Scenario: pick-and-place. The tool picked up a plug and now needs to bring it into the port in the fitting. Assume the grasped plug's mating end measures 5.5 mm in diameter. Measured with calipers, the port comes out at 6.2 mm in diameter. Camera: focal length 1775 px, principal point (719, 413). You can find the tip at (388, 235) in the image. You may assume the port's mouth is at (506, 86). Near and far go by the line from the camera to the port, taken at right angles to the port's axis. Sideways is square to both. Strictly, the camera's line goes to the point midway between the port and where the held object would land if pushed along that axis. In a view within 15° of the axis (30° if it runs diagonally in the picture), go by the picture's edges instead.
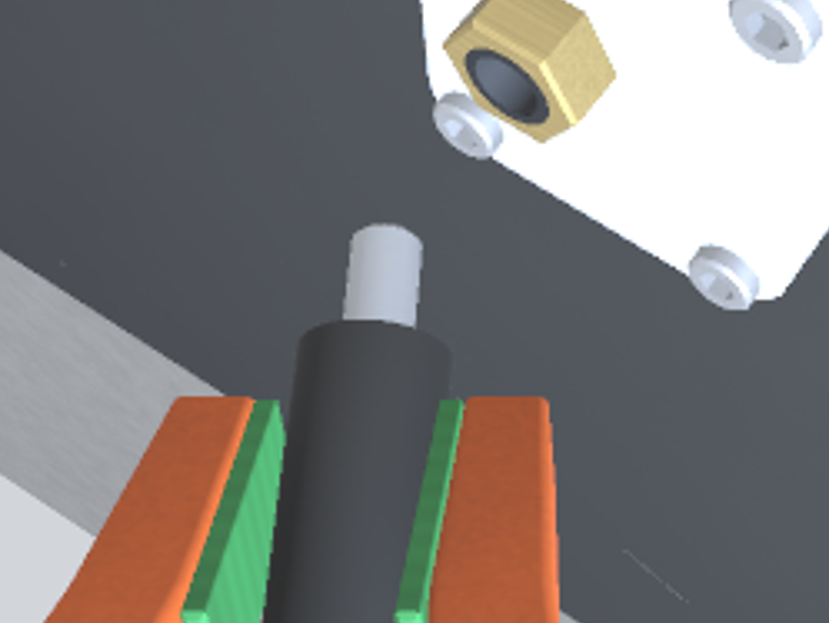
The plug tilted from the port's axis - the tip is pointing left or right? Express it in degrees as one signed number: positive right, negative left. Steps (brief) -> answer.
Tip at (388, 235)
30 mm back along its center line: (351, 589)
If it were straight, that would be at (140, 528)
The difference has a component of 197.9 px right
At about 13.95 px/mm, that's 197.9 / 13.95 = 14.2 mm
Its tail end leans asin(14.2 / 30) = 28° that way, so its tip points left
So: -28
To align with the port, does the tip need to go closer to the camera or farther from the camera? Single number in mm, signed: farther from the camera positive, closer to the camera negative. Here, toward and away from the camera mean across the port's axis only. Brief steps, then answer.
Tip at (388, 235), port at (506, 86)
Gap along the axis ≈ 14.1 mm
Pushed straight in, it lands at (490, 114)
Its miss has a component of 31.9 px farther from the camera
Scale that way ≈ 5.59 px/mm
Offset = 31.9 / 5.59 = 5.7 mm
So: -5.7
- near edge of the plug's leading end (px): (394, 223)
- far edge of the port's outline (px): (495, 100)
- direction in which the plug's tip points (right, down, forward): [0.00, -0.89, 0.45]
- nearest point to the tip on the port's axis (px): (401, 211)
